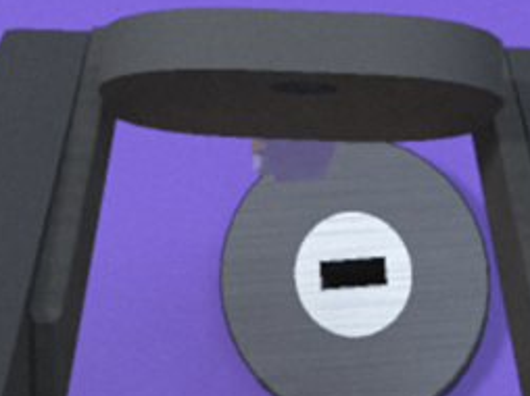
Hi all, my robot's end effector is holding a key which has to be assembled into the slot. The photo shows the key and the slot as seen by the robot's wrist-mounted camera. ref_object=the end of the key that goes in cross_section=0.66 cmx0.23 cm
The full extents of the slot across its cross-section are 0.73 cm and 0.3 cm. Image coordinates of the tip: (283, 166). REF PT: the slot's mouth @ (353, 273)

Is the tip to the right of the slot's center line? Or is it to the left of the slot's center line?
left
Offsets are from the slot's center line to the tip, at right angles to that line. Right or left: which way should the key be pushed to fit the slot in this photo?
It should be pushed to the right.
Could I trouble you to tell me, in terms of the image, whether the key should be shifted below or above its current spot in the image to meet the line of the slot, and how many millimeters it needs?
Below, 1.0 mm
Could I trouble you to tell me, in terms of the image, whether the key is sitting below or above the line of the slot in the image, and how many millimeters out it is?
Above, 1.0 mm
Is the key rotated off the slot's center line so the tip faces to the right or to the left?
left
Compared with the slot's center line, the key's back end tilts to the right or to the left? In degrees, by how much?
right, 7°
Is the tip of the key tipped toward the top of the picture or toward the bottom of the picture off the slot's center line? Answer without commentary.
up
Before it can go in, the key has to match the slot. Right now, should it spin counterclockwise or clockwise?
counterclockwise
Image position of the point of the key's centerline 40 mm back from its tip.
(300, 75)
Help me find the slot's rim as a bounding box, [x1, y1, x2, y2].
[318, 255, 388, 290]
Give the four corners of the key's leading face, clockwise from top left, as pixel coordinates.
(272, 152), (295, 152), (295, 181), (271, 180)
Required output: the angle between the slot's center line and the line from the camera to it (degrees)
11°
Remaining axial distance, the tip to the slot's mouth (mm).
Unclear from nearly end-on: roughly 34 to 52 mm. A look from the side would settle it.
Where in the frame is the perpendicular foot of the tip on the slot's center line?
(326, 177)
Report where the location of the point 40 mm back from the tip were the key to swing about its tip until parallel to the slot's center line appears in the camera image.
(223, 3)
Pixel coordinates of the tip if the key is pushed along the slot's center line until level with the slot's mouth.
(319, 264)
